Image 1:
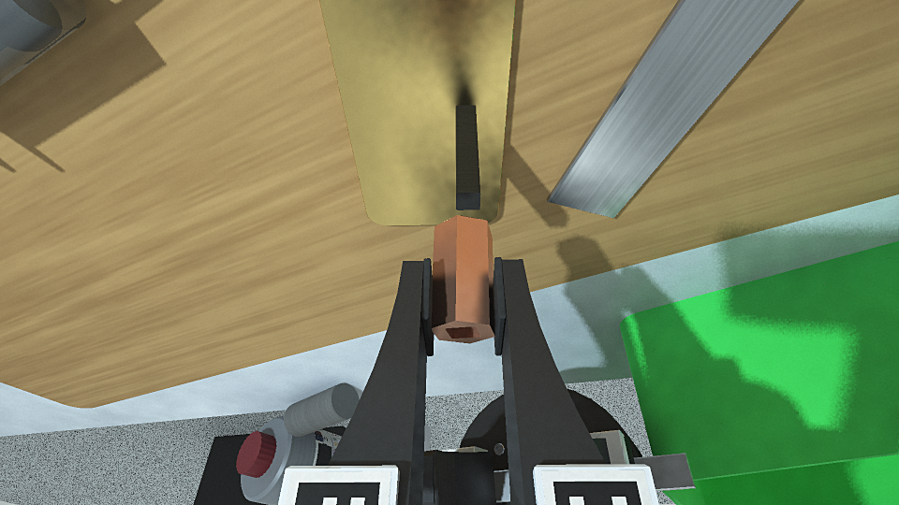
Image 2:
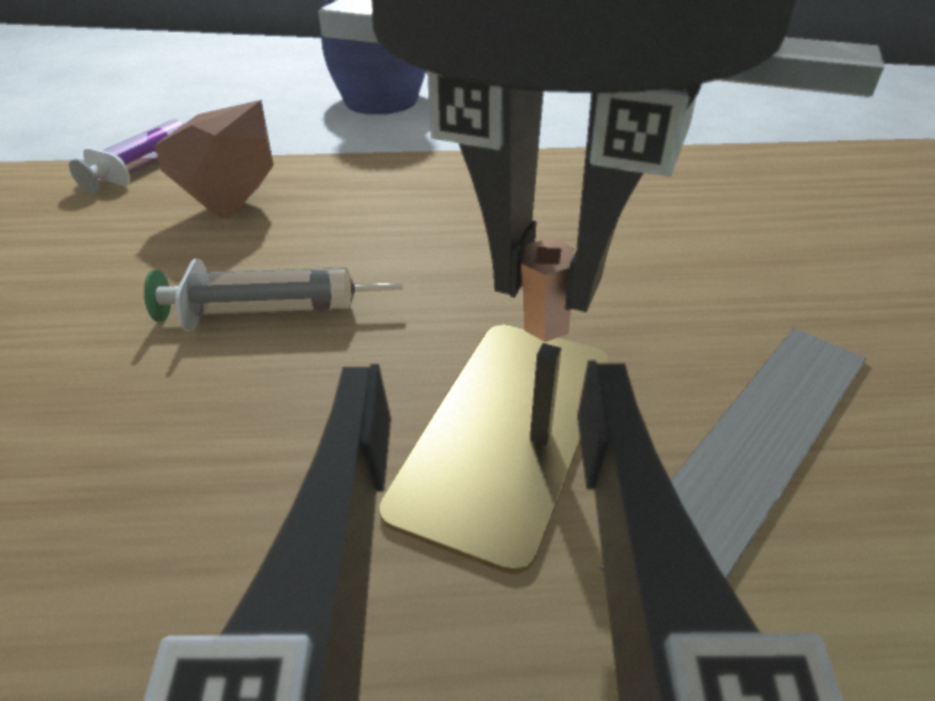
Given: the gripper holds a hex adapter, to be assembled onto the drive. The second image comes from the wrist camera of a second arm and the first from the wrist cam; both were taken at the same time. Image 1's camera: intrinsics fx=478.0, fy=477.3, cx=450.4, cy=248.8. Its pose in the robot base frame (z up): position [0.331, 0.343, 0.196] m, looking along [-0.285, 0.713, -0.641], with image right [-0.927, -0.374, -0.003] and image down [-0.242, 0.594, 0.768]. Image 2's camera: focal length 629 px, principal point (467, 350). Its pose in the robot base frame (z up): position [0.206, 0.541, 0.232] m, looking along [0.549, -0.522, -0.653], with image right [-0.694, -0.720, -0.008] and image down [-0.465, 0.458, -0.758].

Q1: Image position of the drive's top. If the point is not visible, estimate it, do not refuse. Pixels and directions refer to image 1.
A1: (468, 201)
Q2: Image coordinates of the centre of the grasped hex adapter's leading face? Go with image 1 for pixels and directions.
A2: (463, 230)
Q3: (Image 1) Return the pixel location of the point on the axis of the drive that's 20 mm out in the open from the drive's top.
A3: (469, 261)
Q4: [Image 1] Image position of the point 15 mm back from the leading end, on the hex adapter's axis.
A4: (463, 285)
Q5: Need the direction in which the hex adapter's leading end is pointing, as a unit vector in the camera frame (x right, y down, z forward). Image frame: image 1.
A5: [0.02, -0.87, 0.50]
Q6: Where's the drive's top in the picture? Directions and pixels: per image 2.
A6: (549, 351)
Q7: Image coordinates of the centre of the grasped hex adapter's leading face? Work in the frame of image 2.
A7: (547, 323)
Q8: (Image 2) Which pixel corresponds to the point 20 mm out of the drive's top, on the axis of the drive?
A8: (554, 298)
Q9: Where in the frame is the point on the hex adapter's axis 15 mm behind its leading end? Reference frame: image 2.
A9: (547, 287)
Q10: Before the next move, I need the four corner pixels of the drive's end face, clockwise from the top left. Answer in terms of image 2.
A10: (542, 342), (562, 347), (556, 360), (535, 354)
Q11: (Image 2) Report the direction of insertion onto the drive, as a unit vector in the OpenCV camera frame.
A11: [0.01, 0.76, 0.65]
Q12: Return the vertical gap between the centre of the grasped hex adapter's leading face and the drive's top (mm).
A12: 10.3 mm
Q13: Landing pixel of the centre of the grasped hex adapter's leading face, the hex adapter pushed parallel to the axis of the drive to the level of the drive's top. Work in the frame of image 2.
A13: (545, 350)
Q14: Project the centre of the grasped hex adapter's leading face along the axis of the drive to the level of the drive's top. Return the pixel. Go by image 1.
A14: (463, 201)
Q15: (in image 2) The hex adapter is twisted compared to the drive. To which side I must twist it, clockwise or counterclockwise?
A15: Clockwise
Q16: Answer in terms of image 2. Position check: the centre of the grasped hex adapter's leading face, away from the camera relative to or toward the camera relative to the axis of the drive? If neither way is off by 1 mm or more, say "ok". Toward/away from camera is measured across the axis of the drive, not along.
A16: ok
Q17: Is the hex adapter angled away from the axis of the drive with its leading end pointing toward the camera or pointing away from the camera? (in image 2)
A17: away
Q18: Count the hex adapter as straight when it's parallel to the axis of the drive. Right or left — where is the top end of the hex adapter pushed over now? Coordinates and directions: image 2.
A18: It is pushed over to the left.
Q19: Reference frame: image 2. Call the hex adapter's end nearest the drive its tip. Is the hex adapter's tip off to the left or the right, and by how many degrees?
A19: The right, 3°
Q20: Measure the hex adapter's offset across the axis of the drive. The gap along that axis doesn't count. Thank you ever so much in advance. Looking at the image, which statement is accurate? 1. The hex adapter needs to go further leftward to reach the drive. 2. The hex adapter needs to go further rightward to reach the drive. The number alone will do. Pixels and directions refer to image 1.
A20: 2
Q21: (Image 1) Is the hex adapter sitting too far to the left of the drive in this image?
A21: Yes
